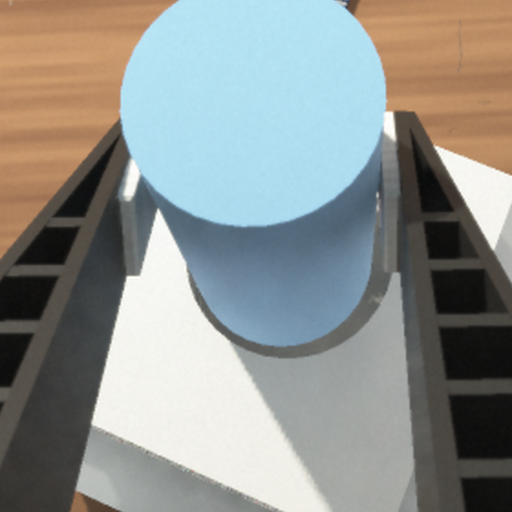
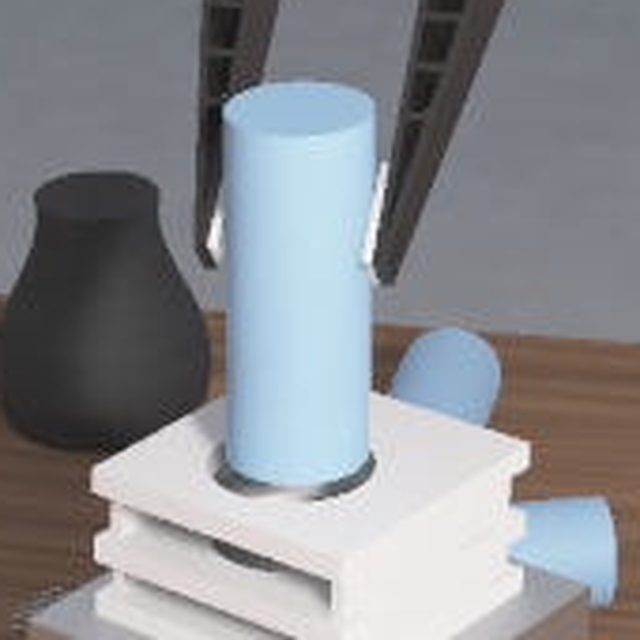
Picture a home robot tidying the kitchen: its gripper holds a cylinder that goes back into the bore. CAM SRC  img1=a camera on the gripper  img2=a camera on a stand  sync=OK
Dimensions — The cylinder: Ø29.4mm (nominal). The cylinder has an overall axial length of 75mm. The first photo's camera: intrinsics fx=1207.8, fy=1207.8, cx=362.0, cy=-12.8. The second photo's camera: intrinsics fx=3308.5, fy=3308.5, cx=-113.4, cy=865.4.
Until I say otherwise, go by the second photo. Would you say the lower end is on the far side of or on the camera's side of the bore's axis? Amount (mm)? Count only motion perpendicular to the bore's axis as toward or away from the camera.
1 mm to the far side

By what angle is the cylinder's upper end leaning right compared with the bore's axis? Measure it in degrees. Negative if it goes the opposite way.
0
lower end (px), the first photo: (283, 255)
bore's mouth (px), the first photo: (290, 250)
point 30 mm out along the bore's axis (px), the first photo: (281, 201)
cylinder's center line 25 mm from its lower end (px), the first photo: (276, 215)
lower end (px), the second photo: (297, 452)
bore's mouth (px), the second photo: (291, 463)
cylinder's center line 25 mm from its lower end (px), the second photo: (297, 342)
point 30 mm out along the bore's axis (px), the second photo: (292, 331)
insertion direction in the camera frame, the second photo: [0.06, 0.83, 0.55]
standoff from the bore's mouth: 2 mm
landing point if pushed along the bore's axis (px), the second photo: (297, 461)
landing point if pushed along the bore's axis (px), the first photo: (284, 258)
